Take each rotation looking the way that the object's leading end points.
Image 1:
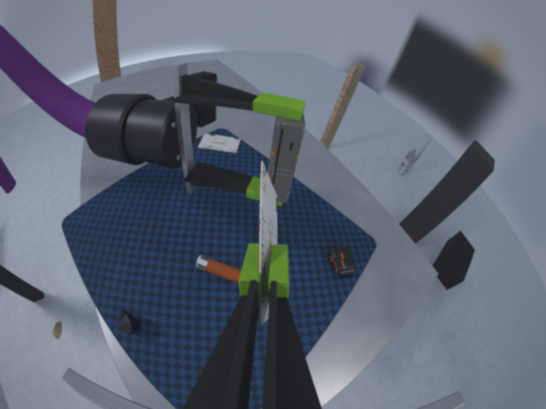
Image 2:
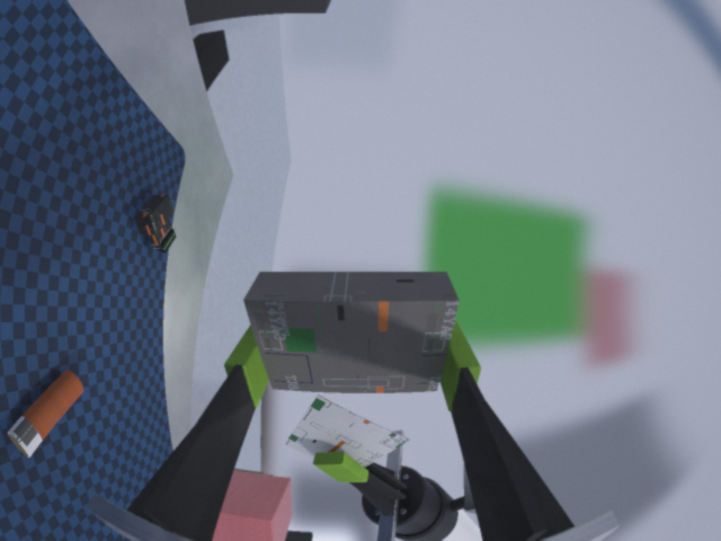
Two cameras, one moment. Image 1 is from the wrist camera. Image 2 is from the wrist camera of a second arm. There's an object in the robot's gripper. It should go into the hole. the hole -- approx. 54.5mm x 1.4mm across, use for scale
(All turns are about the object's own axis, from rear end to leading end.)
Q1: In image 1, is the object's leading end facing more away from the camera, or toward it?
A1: Away
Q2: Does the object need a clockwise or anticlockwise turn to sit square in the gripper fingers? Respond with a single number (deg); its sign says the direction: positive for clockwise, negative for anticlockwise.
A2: 8
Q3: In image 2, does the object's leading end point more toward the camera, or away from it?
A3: Toward
